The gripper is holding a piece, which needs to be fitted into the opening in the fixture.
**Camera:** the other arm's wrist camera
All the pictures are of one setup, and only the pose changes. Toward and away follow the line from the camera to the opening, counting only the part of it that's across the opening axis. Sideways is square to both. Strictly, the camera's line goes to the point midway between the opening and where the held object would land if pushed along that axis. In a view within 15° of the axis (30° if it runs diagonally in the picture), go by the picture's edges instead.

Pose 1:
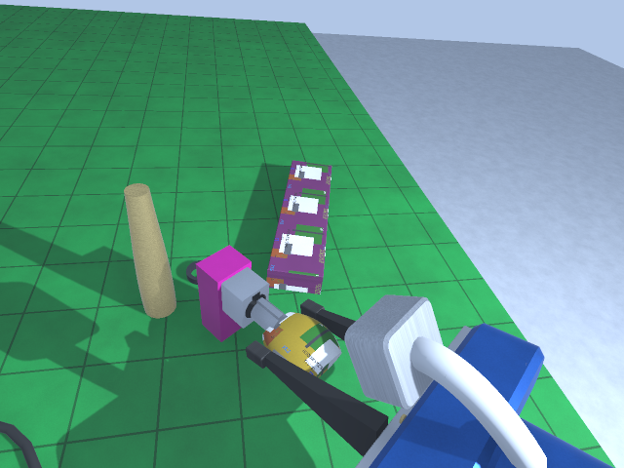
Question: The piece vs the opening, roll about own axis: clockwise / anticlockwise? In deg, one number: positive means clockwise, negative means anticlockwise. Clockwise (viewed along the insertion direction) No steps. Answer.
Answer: 0
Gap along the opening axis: 3.3 mm

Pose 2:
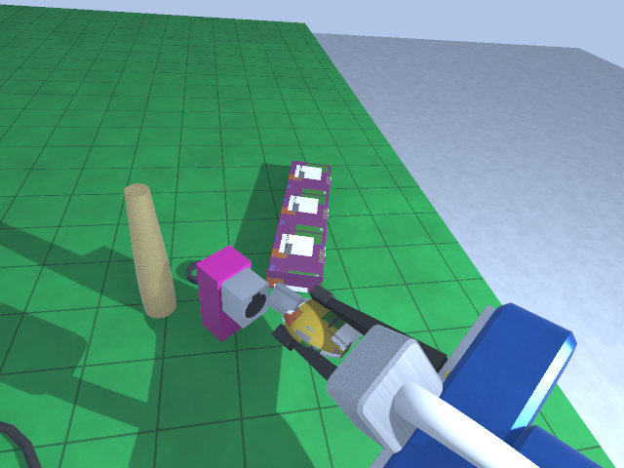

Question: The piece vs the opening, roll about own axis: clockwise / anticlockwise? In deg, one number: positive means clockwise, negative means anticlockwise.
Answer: 9
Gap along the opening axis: 7.1 mm

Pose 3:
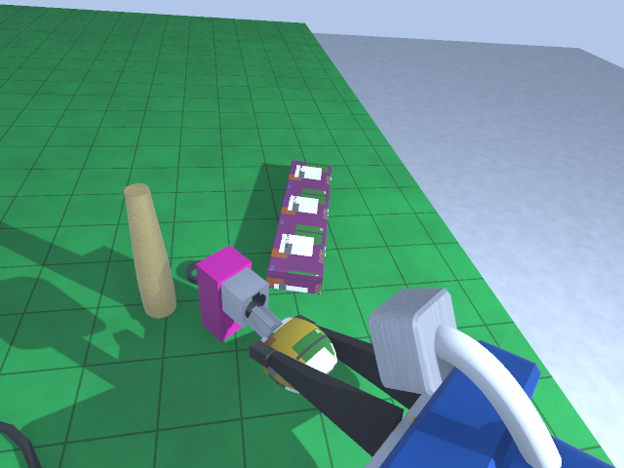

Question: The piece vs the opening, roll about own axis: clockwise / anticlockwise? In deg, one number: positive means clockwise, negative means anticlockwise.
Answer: -16
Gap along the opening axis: 7.3 mm

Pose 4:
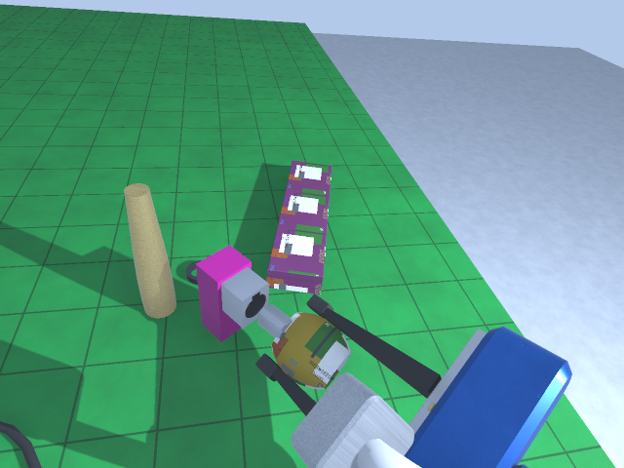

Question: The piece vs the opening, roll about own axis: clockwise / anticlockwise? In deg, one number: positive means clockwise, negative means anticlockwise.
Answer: -29
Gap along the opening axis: 10.3 mm

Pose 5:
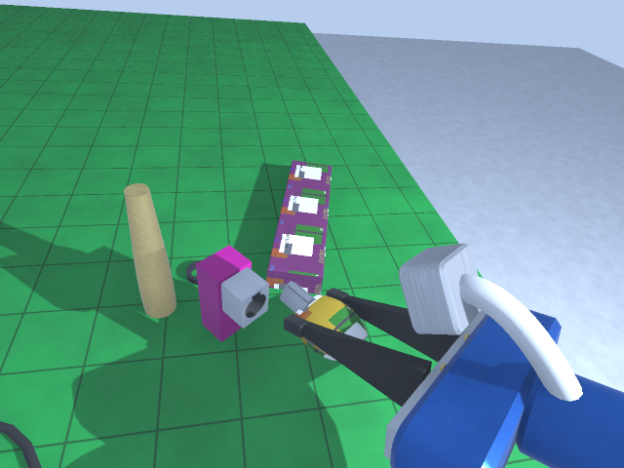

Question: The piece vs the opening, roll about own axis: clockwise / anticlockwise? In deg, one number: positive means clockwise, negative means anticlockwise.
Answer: -5
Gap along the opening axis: 7.0 mm
